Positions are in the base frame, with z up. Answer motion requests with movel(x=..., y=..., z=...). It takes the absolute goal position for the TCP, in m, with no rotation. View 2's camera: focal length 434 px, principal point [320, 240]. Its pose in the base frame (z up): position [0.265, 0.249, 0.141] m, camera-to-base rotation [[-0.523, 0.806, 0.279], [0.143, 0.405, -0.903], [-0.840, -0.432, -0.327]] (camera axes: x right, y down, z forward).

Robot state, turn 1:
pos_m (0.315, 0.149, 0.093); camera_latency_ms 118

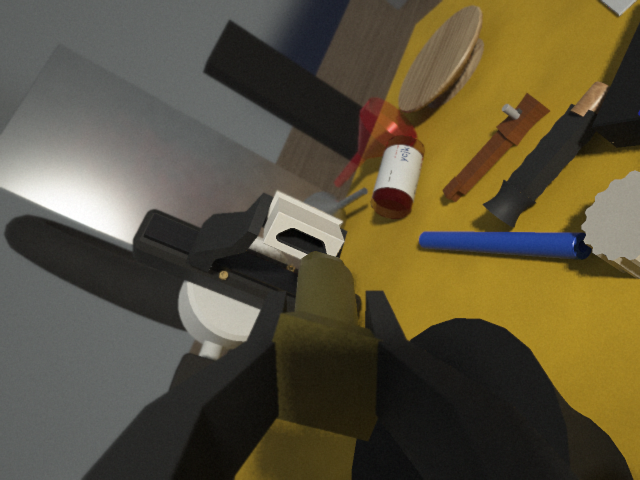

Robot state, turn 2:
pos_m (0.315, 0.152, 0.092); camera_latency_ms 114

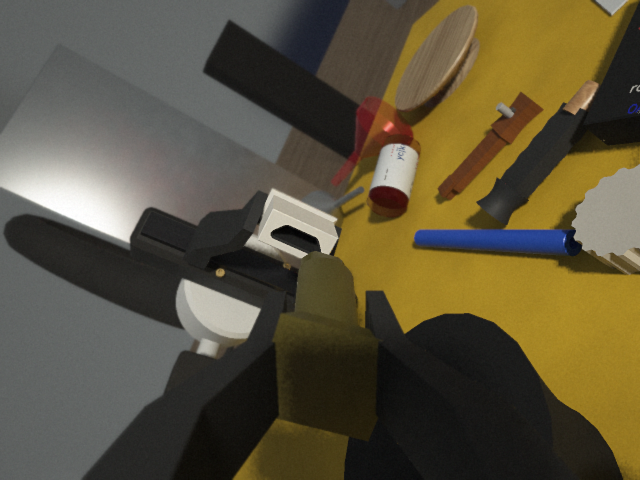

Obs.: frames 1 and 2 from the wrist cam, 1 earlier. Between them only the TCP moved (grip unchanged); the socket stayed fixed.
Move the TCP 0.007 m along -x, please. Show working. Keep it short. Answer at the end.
Now at (0.315, 0.152, 0.092)
Move by (-0.007, 0.000, 0.000)
x: 0.315 - 0.007 = 0.308
y: 0.152 + 0.000 = 0.152
z: 0.092 + 0.000 = 0.092
=> movel(x=0.308, y=0.152, z=0.092)

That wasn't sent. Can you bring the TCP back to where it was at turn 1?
movel(x=0.315, y=0.149, z=0.093)

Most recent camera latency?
114 ms
